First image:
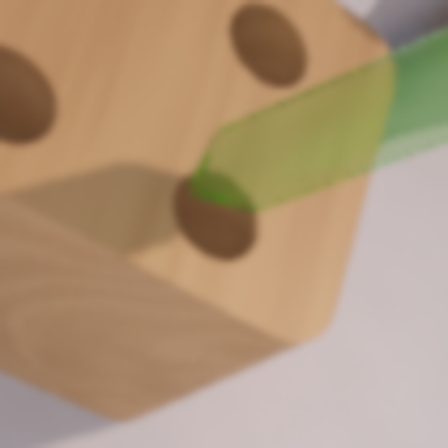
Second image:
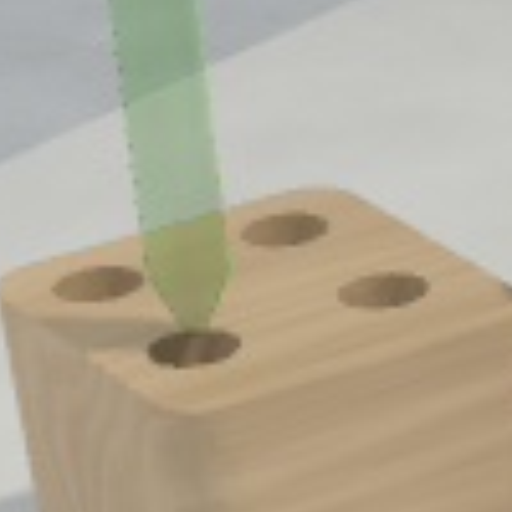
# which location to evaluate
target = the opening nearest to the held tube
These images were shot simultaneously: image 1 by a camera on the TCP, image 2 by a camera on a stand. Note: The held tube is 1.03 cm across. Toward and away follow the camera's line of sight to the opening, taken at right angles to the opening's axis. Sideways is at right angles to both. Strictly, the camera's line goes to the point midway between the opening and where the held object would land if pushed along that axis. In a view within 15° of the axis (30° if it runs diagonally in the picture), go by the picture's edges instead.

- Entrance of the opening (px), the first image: [216, 215]
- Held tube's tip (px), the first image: [198, 186]
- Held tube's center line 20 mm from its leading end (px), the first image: [305, 143]
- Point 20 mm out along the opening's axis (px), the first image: [306, 158]
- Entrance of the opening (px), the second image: [193, 348]
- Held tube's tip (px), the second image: [196, 332]
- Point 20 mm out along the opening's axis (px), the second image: [168, 197]
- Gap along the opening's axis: 0 mm
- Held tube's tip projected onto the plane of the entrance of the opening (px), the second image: [196, 335]
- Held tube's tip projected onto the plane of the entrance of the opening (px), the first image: [196, 187]
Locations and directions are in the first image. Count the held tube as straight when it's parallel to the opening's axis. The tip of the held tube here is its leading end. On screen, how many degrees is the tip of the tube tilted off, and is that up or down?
7°, up
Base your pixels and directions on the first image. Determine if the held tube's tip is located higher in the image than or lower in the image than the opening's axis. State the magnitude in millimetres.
4 mm higher
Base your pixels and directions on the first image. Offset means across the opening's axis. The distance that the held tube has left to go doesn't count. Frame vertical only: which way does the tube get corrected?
Toward the bottom
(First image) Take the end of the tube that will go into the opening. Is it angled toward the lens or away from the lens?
Toward the lens
